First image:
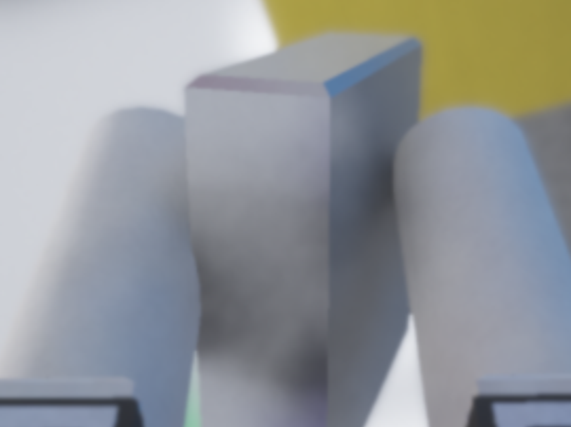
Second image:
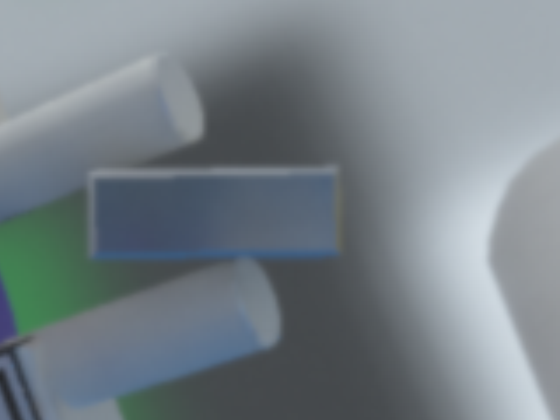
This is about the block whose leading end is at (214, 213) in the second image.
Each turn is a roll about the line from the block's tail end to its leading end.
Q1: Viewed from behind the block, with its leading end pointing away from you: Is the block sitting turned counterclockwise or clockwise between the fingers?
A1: counterclockwise
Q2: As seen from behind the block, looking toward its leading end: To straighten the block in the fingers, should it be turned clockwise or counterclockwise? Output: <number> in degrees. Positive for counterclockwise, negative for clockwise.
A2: -20
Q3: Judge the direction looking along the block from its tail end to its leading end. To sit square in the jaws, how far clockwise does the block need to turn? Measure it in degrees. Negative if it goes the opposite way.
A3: +20
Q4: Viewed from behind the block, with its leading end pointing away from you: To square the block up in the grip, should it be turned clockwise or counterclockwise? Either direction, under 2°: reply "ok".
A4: clockwise
